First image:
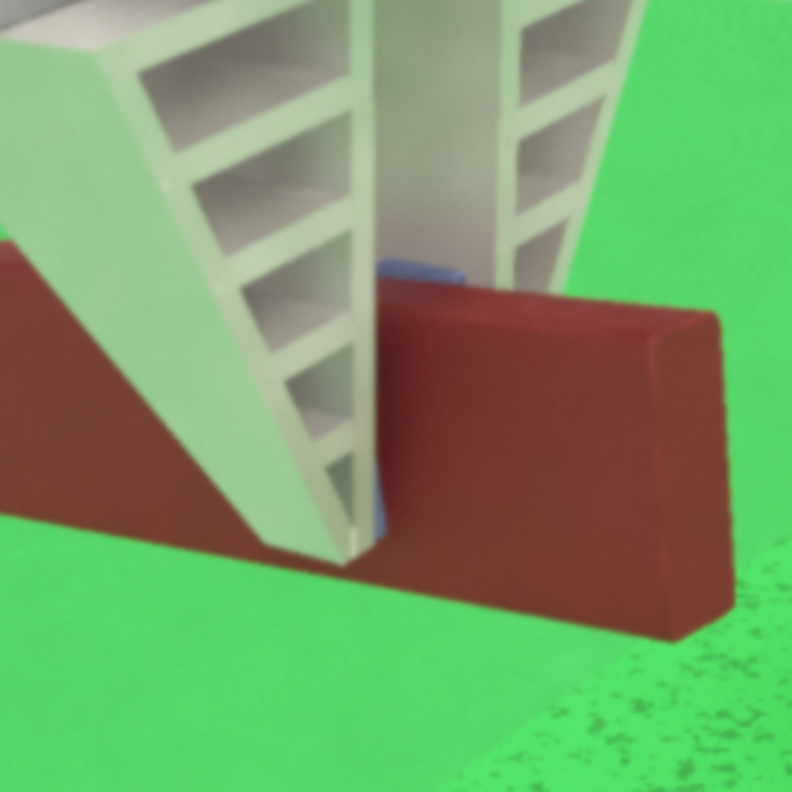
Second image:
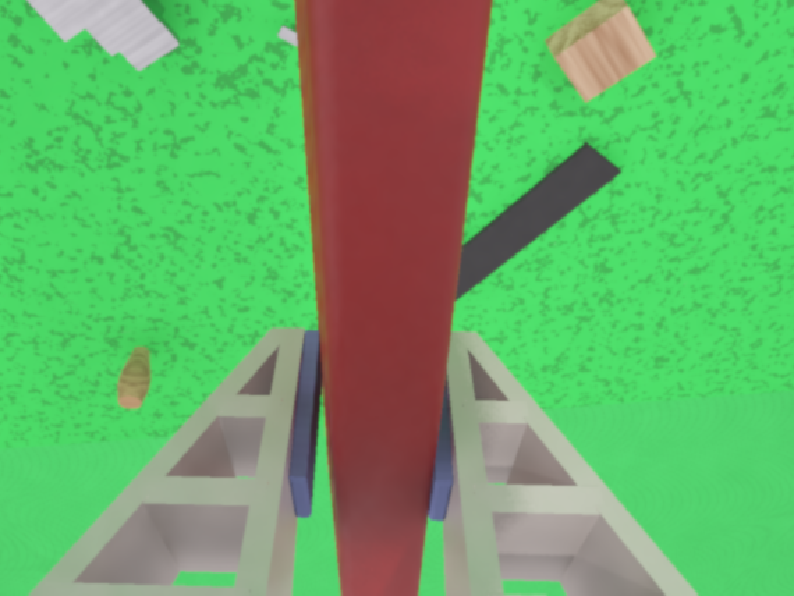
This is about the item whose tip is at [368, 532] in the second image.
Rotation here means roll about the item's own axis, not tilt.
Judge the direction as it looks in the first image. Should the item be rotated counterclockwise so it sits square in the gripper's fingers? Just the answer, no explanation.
Yes
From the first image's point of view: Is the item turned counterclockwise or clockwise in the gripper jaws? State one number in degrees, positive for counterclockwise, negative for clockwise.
-9
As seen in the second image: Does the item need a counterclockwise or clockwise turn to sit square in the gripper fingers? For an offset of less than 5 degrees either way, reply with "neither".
Clockwise
